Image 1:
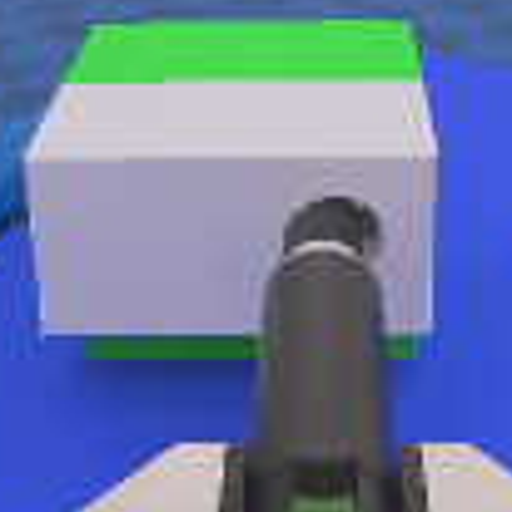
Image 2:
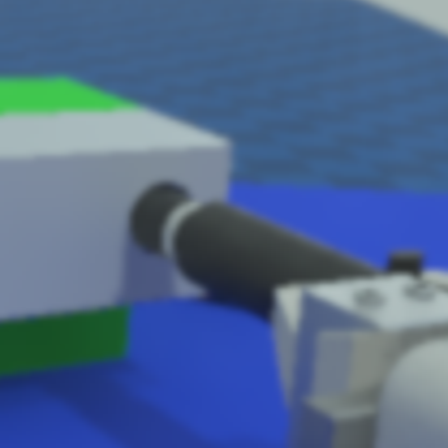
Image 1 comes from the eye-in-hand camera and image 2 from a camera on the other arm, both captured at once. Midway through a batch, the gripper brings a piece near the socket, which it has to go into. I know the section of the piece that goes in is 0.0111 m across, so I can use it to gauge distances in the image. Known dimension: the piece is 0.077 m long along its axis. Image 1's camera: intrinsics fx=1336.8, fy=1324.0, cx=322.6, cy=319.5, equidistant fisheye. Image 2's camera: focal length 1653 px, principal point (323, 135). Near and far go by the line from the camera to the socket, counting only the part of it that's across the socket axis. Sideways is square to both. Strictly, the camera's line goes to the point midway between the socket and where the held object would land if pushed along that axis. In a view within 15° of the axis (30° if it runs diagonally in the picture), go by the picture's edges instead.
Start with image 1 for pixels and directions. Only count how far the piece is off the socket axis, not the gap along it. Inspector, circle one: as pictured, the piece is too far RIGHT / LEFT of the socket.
Left
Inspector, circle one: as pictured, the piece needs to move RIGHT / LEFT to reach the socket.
Right
